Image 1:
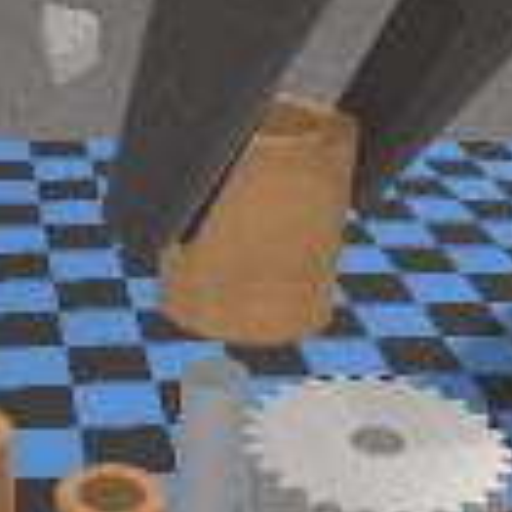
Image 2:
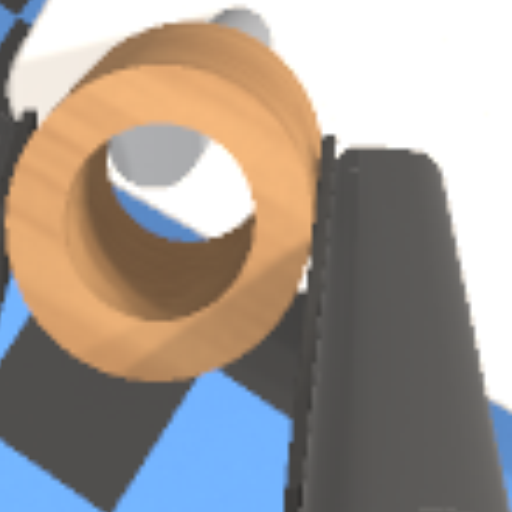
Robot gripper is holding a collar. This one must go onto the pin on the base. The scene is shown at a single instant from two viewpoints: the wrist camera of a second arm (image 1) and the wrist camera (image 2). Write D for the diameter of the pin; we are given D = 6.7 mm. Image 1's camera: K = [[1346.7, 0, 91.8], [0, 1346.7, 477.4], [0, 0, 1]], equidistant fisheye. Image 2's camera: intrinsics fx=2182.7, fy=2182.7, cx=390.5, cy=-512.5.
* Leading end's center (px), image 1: [243, 305]
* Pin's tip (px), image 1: [215, 371]
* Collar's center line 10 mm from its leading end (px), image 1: [254, 212]
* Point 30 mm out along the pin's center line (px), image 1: [233, 79]
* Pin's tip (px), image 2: [154, 138]
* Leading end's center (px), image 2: [190, 155]
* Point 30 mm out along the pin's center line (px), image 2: [84, 219]
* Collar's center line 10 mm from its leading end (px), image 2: [175, 187]
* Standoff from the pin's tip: 6.5 mm
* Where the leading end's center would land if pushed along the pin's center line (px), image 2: [200, 141]
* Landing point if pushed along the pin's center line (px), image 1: [239, 362]

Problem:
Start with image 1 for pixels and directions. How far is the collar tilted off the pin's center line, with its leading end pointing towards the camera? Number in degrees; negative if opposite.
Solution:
0

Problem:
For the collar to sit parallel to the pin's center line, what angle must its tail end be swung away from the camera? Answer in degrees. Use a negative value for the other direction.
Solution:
0

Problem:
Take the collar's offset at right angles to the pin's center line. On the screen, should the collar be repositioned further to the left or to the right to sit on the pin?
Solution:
It should be repositioned further to the left.

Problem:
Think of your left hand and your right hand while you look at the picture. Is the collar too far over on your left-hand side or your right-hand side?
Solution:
It's too far over on the right-hand side.

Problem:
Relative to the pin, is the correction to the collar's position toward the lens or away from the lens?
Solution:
Toward the lens
